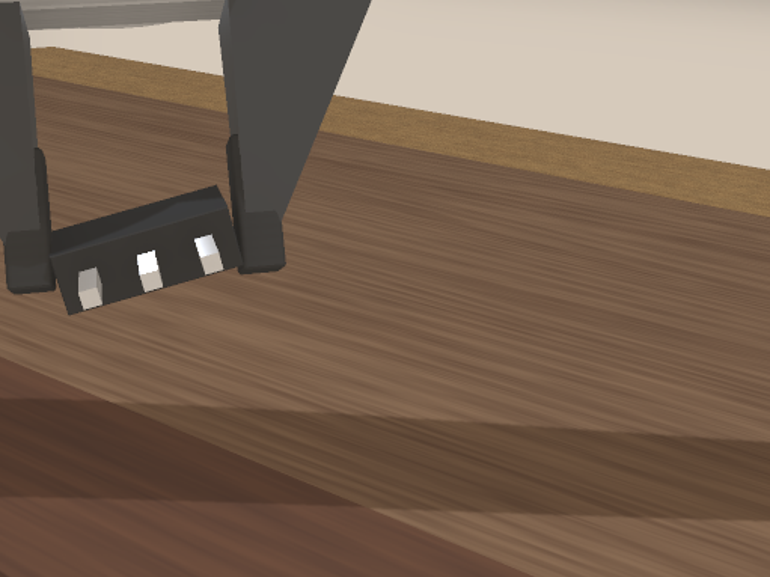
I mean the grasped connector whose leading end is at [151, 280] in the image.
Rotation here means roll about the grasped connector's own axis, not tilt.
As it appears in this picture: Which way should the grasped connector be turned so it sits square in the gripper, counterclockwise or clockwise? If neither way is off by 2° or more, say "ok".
Clockwise

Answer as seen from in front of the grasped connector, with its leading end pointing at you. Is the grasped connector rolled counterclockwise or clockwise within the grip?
Counterclockwise

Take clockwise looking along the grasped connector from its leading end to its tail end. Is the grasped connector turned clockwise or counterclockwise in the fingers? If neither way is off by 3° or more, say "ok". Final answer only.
Counterclockwise

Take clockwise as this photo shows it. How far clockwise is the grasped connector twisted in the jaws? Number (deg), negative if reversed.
-12
